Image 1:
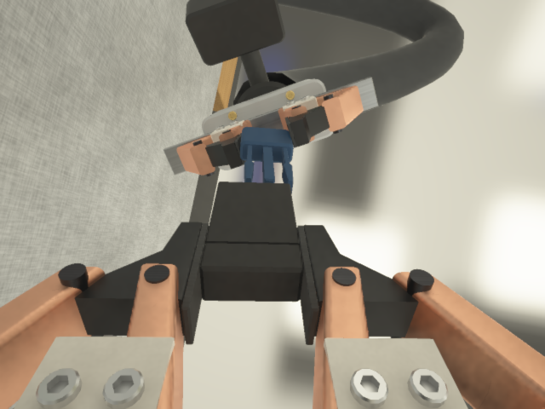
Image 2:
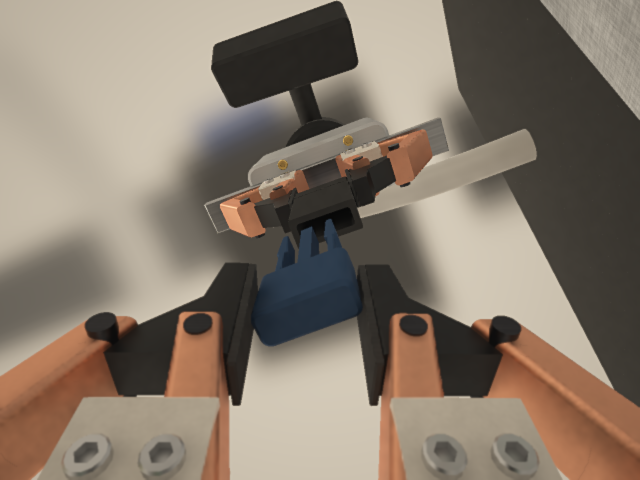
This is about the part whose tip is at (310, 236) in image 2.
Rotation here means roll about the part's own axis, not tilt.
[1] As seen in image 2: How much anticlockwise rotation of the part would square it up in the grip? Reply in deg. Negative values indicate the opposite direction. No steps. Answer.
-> -24
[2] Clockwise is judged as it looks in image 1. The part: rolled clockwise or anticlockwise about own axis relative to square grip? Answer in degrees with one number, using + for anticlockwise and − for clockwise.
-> -24
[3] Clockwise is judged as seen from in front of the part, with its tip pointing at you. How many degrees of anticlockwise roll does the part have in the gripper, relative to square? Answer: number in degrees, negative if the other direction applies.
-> -24
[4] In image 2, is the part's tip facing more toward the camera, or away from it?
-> Away
